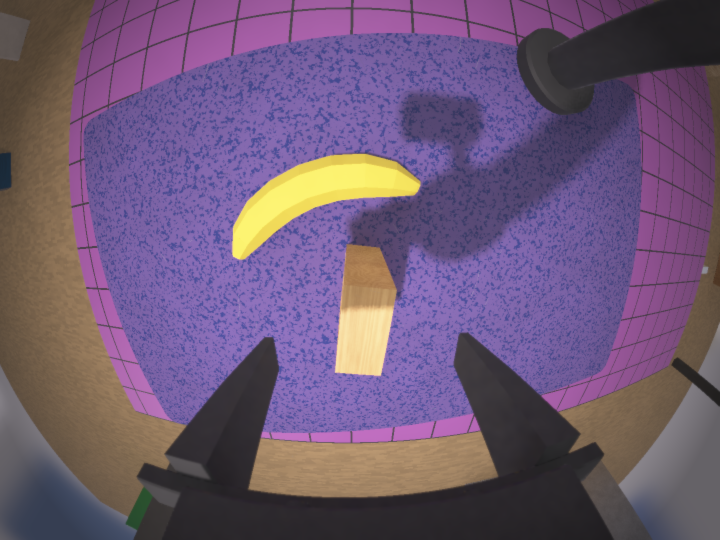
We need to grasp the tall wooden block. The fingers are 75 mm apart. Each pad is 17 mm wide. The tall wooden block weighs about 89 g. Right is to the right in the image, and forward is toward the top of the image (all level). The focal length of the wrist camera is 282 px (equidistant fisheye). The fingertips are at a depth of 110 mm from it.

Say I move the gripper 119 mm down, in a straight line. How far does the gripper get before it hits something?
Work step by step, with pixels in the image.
Path of the gripper's tip: (367, 353) to (359, 266)
Height above the table: 134 mm to 15 mm
After 107 mm, the body of the gripper hits the tall wooden block at (391, 318).
Answer: About 107 mm
